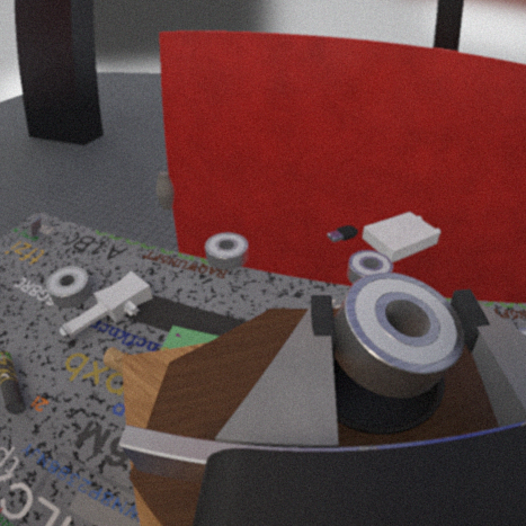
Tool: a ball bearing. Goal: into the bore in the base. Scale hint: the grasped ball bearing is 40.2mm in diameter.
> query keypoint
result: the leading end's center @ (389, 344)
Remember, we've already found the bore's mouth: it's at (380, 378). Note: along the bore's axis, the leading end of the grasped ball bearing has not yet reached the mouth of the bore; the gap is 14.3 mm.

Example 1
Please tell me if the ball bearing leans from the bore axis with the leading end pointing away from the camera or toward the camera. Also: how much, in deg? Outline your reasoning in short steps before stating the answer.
Leading end at (389, 344)
10 mm back along its center line: (402, 326)
If it were straight, that would be at (393, 322)
The difference has a component of 1.1 px toward the camera
At about 2.13 px/mm, that's 1.1 / 2.13 = 0.5 mm
Its back end leans asin(0.5 / 10) = 3° that way, so its leading end points away from the camera
Answer: Away, 3 degrees

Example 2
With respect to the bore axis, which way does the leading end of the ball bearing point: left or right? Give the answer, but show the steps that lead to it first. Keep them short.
Leading end at (389, 344)
10 mm back along its center line: (402, 326)
If it were straight, that would be at (393, 322)
The difference has a component of 9.4 px right
At about 3.23 px/mm, that's 9.4 / 3.23 = 2.9 mm
Its back end leans asin(2.9 / 10) = 17° that way, so its leading end points left
Answer: Left

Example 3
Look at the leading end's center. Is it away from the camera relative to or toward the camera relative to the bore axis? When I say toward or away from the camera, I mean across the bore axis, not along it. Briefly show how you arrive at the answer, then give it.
Leading end at (389, 344), bore at (380, 378)
Gap along the axis ≈ 14.3 mm
Pushed straight in, it lands at (382, 372)
Its miss has a component of 6.2 px away from the camera
Scale that way ≈ 2.14 px/mm
Offset = 6.2 / 2.14 = 2.9 mm
Answer: Away
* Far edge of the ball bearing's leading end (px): (397, 305)
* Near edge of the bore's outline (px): (368, 425)
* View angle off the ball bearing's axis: 45 degrees
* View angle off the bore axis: 40 degrees
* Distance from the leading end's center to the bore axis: 2.9 mm
